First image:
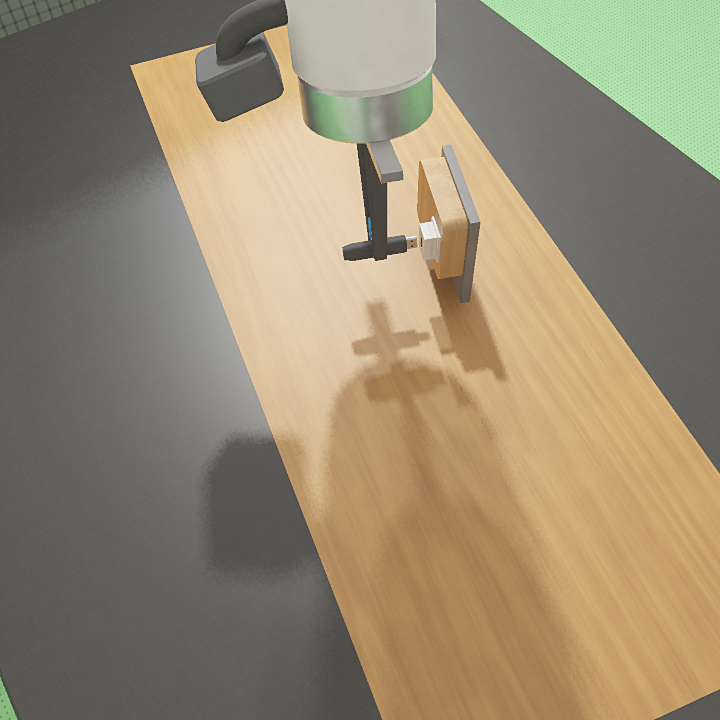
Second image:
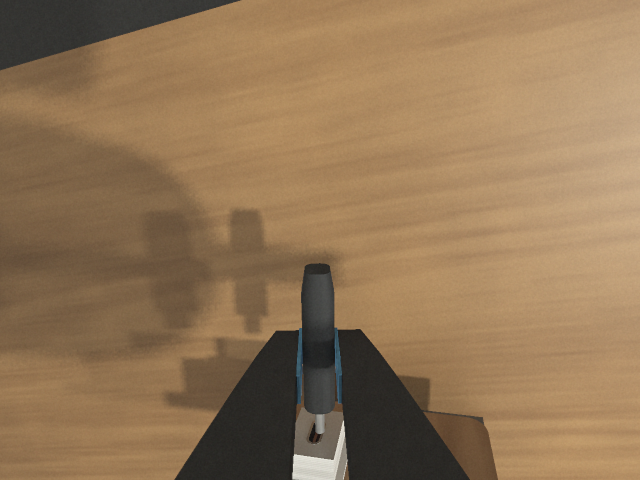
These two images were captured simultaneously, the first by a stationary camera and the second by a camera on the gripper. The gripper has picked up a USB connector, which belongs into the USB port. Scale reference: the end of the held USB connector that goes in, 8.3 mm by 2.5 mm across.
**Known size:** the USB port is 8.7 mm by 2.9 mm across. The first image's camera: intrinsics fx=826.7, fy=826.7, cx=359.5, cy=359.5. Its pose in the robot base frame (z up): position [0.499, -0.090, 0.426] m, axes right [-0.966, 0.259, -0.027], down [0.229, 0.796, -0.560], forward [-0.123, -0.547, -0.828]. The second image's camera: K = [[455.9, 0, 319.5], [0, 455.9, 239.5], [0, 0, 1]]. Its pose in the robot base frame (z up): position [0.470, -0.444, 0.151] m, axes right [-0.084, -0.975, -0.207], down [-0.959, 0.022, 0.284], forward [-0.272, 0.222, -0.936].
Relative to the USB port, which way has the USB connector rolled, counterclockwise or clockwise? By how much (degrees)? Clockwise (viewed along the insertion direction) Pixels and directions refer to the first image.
13° counterclockwise

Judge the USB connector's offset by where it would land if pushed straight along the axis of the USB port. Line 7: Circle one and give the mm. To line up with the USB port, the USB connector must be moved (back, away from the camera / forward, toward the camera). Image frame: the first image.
Forward, toward the camera, 0.7 mm

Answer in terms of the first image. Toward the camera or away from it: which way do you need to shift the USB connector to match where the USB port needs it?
Toward

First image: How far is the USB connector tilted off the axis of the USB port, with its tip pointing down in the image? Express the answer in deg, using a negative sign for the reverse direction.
0

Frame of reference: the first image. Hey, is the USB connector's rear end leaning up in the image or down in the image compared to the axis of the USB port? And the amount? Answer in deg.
0°

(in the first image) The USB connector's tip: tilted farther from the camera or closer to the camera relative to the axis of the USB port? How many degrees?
0°
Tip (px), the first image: (416, 241)
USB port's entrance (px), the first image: (421, 242)
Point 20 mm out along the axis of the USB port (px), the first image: (389, 247)
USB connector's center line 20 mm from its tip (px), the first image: (384, 246)
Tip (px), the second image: (319, 424)
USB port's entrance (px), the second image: (316, 431)
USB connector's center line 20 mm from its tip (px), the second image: (318, 360)
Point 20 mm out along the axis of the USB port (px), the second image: (315, 368)
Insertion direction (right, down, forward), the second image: [0.01, 0.96, 0.29]
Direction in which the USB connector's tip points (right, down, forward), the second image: [0.01, 0.96, 0.29]
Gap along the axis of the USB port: 2.6 mm
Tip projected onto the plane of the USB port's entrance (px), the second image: (320, 432)
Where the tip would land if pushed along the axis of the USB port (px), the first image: (421, 240)

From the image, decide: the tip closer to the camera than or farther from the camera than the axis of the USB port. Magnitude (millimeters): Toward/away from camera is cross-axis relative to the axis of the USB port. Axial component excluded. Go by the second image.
0.2 mm closer
